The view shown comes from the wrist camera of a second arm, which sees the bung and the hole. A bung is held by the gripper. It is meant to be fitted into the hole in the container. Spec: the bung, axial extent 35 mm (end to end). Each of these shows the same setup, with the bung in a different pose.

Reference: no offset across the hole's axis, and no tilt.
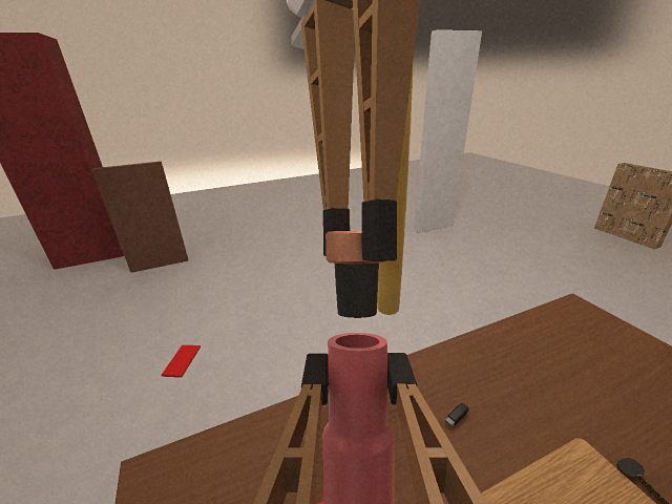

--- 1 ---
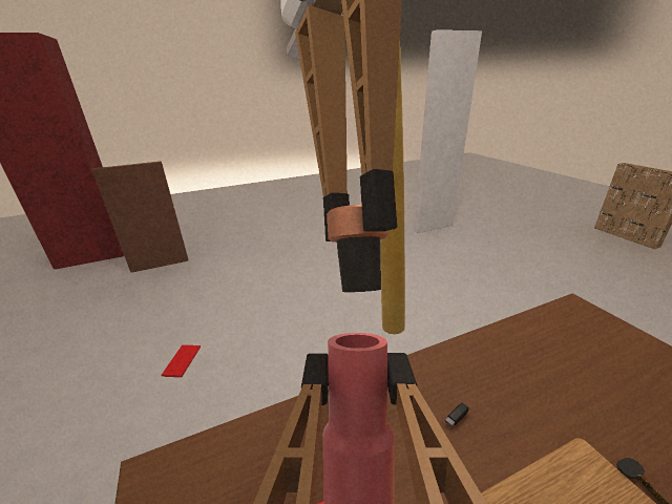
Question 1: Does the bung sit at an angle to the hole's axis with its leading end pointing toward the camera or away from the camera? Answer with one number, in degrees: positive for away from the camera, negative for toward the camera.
-5
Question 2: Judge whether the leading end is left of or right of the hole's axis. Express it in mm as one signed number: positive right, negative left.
2.0
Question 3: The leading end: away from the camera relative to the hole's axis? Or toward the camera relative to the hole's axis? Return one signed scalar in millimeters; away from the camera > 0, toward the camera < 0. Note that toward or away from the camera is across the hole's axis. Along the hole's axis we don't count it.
1.2
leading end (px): (361, 290)
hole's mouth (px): (357, 340)
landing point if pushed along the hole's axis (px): (362, 340)
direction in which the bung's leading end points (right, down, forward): [0.06, 1.00, -0.06]

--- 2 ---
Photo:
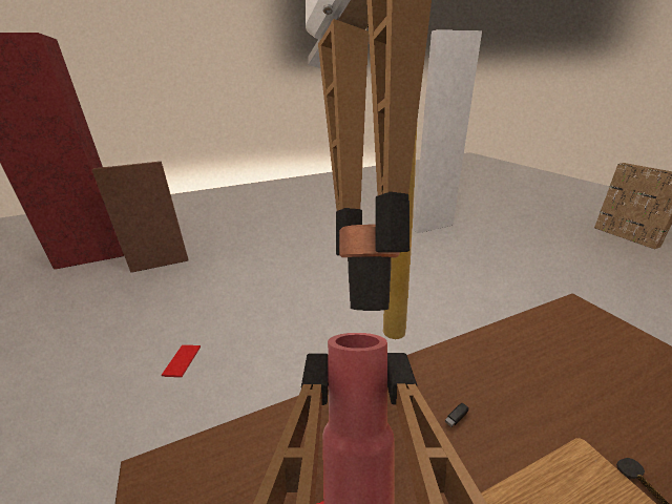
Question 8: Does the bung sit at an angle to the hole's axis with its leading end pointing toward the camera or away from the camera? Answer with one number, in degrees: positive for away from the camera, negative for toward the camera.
-5
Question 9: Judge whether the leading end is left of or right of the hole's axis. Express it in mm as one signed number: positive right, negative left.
5.3
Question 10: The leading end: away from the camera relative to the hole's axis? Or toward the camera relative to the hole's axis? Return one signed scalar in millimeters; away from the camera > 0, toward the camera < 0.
2.4
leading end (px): (369, 308)
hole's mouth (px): (357, 340)
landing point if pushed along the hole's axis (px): (369, 339)
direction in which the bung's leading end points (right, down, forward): [0.00, 1.00, -0.05]

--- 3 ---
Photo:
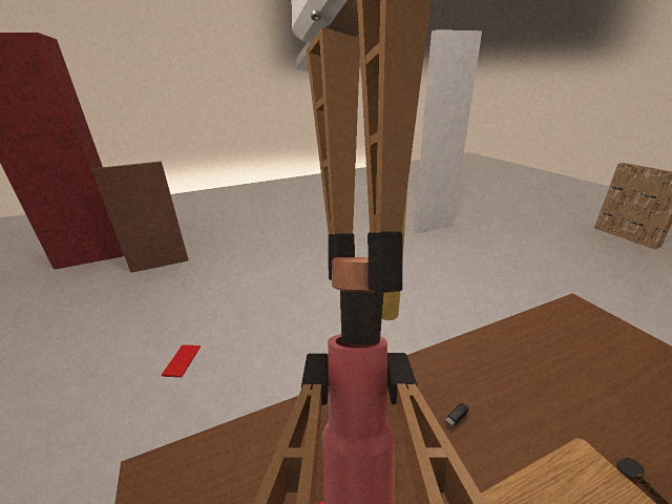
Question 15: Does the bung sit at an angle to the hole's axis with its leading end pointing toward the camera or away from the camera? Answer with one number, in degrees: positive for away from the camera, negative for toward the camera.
-1
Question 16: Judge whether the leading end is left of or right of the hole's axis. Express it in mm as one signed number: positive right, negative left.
1.5
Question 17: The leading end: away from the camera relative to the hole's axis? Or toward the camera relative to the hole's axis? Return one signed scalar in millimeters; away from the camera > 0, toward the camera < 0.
1.5
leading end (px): (360, 338)
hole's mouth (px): (357, 340)
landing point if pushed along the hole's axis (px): (360, 339)
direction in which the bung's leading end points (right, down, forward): [-0.02, 1.00, 0.03]

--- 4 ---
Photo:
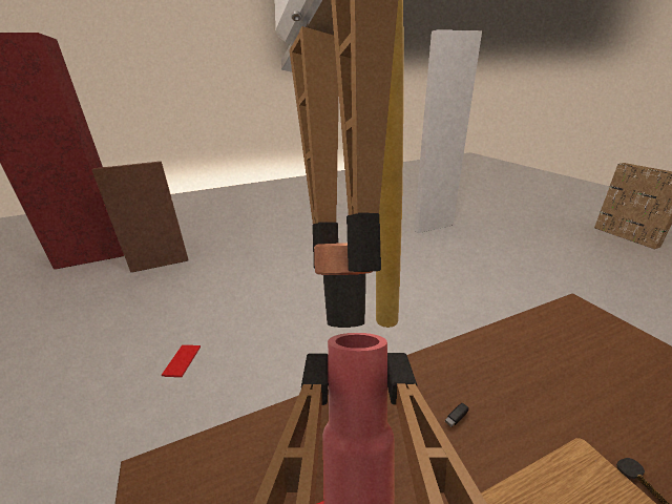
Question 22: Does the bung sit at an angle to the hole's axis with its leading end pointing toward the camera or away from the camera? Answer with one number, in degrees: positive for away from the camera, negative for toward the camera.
-2
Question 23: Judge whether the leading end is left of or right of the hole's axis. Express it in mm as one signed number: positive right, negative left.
-4.8
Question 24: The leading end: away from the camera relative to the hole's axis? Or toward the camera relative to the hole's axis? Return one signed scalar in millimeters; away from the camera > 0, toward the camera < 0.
3.7
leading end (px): (345, 323)
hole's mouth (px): (357, 340)
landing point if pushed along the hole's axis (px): (346, 338)
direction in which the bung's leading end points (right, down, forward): [0.03, 1.00, 0.00]

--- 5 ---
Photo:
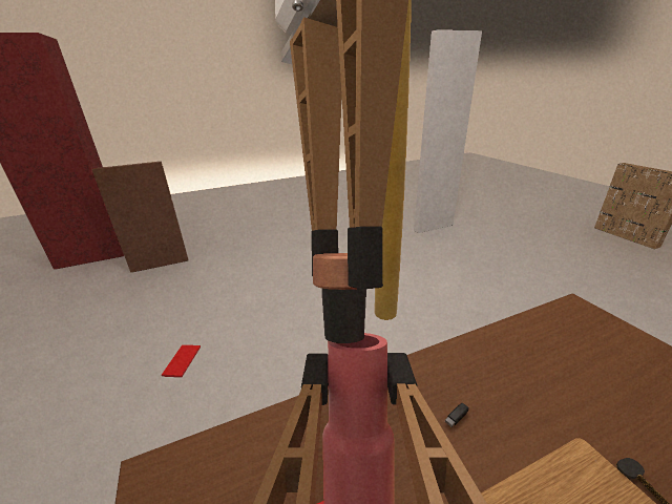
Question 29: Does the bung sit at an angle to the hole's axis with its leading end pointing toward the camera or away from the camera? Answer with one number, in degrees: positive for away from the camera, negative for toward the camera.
0
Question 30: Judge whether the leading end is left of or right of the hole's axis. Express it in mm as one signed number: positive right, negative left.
-5.4
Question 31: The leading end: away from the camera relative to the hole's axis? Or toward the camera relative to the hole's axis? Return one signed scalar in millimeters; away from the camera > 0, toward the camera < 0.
-2.2
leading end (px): (344, 337)
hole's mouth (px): (357, 340)
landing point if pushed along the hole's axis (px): (344, 342)
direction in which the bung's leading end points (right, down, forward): [0.01, 1.00, 0.04]

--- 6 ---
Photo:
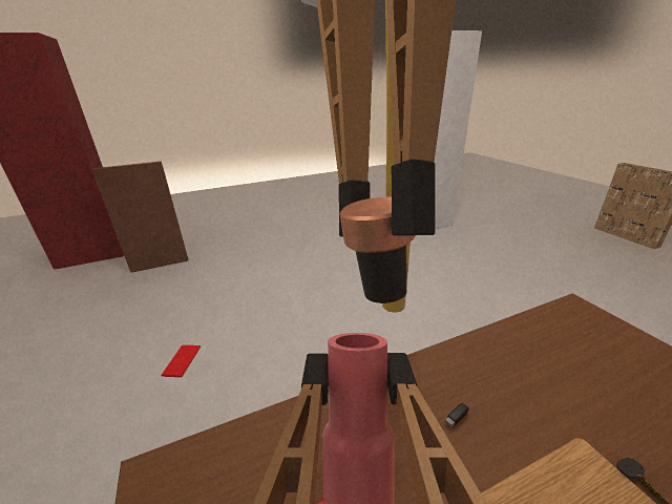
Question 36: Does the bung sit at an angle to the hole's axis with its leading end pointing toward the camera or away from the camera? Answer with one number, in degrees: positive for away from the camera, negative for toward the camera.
21
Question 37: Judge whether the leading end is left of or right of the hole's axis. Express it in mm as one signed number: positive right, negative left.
11.6
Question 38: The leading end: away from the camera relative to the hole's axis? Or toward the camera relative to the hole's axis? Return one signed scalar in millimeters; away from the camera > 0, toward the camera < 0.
-9.9
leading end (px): (385, 291)
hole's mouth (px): (357, 340)
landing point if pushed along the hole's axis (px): (385, 349)
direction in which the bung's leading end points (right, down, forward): [0.15, 0.91, 0.37]

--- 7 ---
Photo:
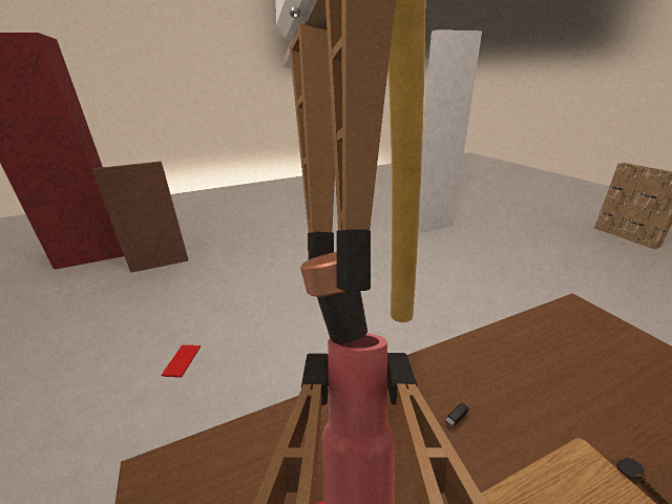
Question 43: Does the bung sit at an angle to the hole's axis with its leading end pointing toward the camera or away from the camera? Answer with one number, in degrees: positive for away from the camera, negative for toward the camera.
7
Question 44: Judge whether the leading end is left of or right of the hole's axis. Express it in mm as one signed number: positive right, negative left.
-3.5
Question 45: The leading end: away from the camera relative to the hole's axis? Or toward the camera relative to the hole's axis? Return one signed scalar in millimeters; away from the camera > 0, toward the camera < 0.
1.7
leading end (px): (349, 334)
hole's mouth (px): (357, 340)
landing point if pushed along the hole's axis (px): (349, 339)
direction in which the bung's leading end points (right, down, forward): [0.24, 0.96, 0.14]
